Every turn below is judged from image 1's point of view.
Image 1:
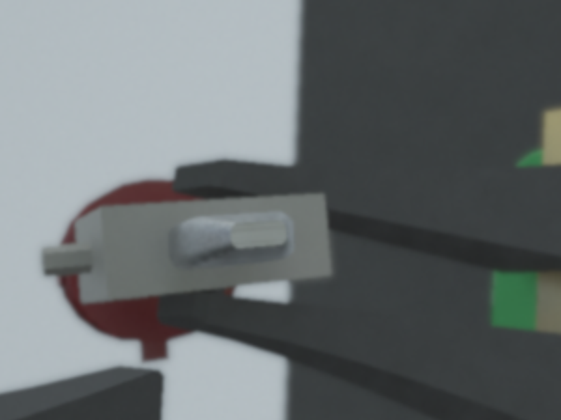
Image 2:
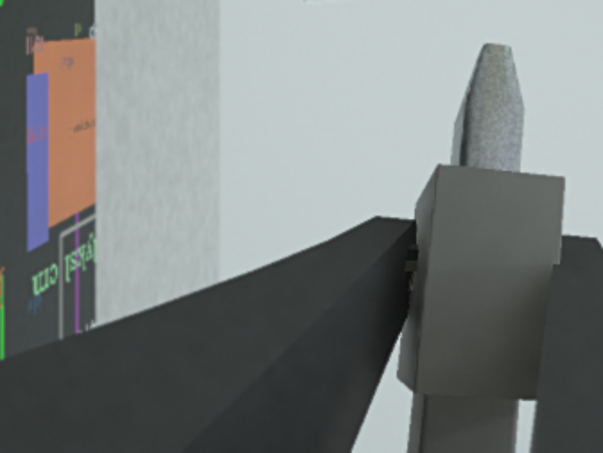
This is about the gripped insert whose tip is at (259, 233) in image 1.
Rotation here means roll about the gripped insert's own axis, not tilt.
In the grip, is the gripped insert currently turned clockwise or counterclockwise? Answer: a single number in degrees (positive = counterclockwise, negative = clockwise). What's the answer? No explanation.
11
